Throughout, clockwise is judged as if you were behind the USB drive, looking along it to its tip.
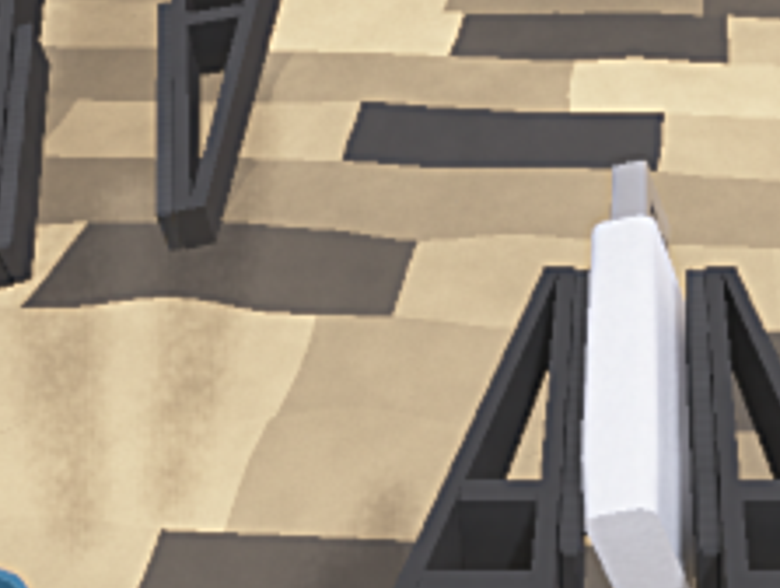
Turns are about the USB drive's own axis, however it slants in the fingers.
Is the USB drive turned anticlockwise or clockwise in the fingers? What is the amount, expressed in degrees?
anticlockwise, 16°
